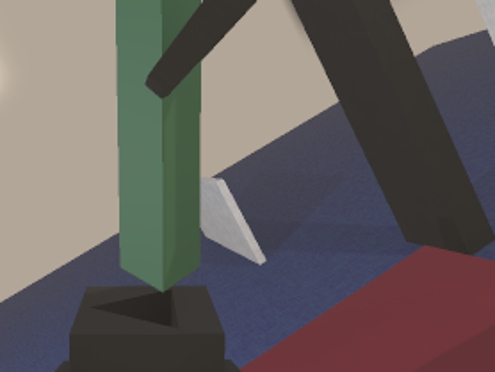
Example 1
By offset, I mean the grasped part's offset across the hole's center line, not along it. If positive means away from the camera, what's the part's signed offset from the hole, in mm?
-5.4 mm
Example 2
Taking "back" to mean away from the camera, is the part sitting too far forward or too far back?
too far forward
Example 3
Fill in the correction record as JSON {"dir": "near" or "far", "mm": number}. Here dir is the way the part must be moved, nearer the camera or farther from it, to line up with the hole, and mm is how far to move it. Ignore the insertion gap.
{"dir": "far", "mm": 5.4}
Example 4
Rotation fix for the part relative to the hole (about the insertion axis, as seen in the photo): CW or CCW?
CCW
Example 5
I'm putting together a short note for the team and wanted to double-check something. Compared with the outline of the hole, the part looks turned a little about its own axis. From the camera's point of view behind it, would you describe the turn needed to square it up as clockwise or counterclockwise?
Counterclockwise
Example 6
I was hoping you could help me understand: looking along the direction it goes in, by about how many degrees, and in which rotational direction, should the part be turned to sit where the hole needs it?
29.8° counterclockwise
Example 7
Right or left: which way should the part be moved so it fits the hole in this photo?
left
